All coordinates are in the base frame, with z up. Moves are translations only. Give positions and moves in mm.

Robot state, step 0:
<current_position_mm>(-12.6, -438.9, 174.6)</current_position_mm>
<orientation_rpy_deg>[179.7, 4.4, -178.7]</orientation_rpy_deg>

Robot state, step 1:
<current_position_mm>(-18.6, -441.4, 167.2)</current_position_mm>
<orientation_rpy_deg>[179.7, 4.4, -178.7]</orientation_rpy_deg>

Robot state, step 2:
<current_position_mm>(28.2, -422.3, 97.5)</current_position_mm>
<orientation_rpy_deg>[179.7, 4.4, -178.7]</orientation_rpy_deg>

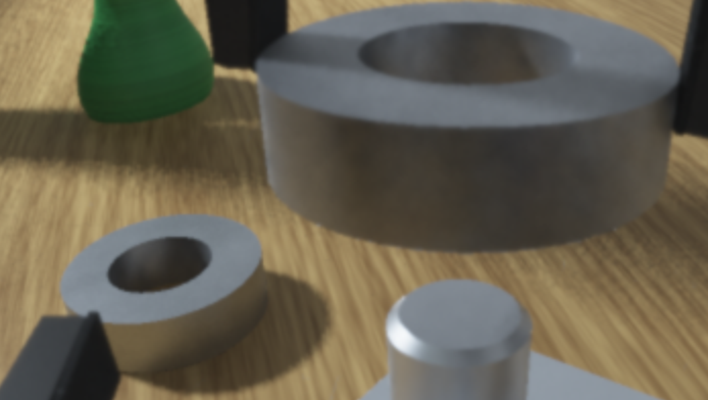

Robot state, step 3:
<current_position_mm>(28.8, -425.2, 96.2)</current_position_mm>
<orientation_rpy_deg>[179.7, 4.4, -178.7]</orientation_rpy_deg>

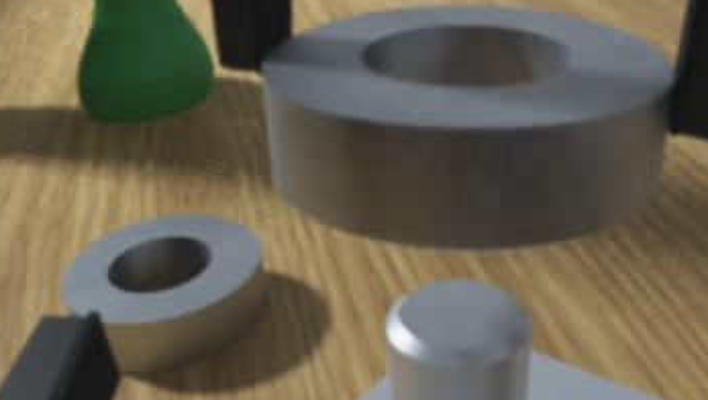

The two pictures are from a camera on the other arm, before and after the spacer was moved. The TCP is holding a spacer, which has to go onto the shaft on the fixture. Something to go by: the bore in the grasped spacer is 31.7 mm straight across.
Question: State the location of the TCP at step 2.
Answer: (28.2, -422.3, 97.5)
